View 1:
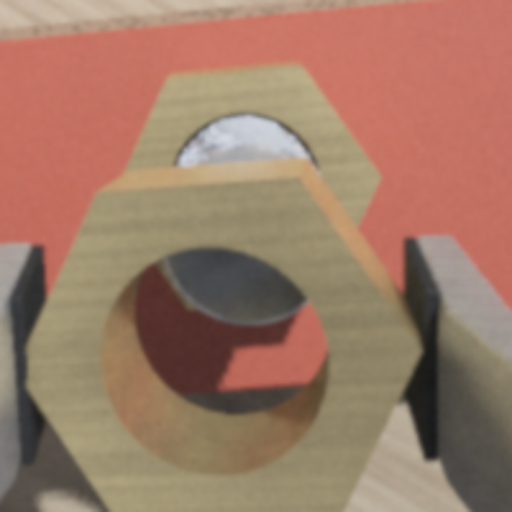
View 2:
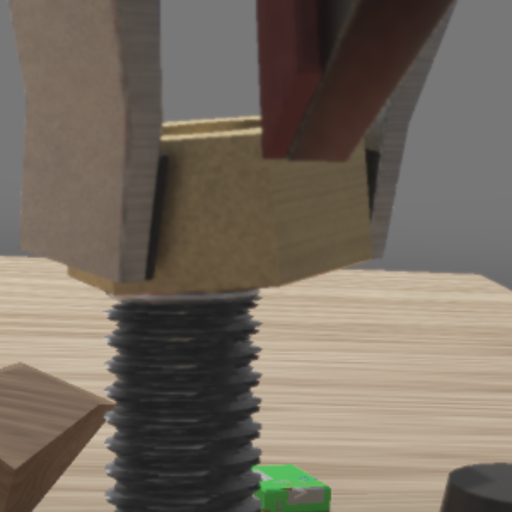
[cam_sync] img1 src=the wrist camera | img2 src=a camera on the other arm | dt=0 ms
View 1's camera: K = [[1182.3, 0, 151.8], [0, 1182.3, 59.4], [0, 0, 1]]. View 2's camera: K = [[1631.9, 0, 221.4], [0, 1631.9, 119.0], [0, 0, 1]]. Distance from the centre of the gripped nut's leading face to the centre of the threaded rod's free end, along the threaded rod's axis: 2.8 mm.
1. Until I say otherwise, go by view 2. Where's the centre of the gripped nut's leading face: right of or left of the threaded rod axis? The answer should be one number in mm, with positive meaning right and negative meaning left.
5.2

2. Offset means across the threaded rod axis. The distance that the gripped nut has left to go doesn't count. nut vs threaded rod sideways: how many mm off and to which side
5.2 mm, right

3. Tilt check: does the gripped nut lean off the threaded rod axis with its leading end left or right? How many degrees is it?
4° right

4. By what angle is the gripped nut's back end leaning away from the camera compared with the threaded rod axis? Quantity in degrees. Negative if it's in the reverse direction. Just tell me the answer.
-4

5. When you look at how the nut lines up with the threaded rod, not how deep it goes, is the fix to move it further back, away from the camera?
Yes
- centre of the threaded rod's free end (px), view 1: (249, 236)
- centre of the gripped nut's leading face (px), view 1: (231, 316)
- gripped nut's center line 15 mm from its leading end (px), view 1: (218, 348)
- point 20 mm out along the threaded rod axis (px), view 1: (252, 269)
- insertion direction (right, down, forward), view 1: [0.07, -0.03, 1.00]
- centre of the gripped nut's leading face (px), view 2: (218, 268)
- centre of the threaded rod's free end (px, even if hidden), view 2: (182, 283)
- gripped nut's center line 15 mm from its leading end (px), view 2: (209, 165)
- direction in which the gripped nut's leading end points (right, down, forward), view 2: [0.08, 1.00, 0.06]
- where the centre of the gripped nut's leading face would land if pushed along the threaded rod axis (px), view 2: (218, 288)
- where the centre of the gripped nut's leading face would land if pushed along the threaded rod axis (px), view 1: (231, 310)

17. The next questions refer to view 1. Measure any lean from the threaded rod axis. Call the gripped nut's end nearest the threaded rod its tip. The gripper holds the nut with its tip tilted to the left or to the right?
The tip is tilted to the right.

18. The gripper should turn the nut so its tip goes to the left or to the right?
So the tip goes to the left.
